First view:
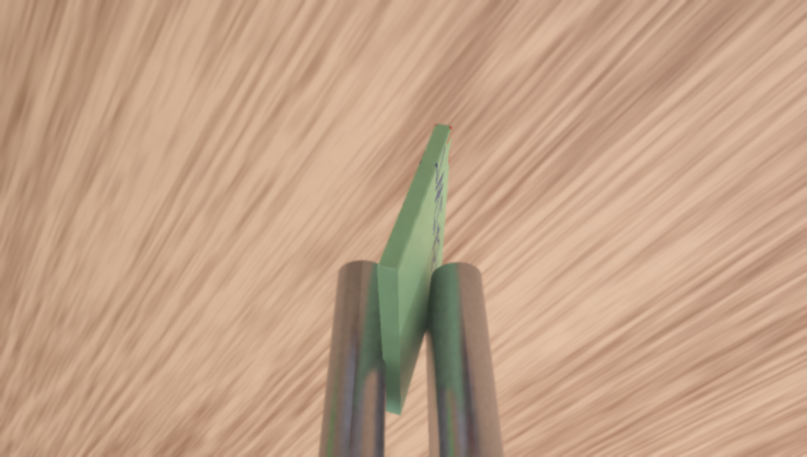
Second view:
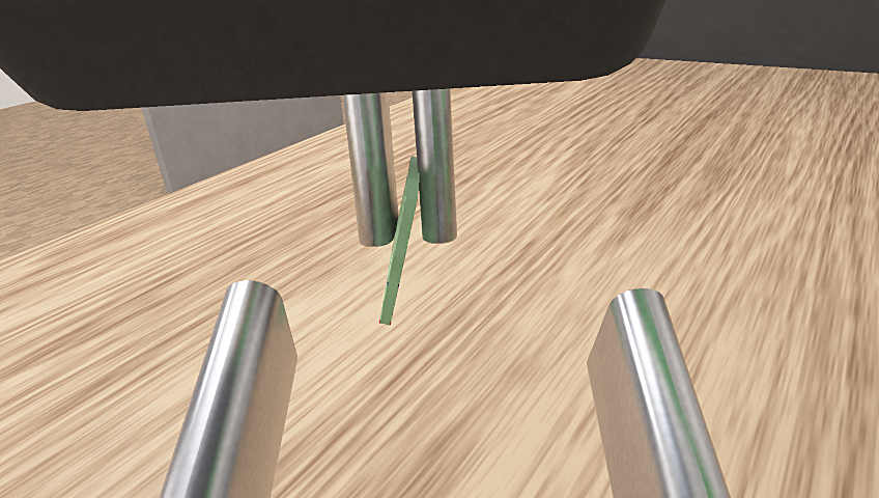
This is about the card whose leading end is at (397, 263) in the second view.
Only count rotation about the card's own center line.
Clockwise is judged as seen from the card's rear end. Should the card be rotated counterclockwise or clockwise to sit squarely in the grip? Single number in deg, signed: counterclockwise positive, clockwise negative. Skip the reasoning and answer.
-16

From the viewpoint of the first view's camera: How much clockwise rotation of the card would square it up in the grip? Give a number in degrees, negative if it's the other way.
-16
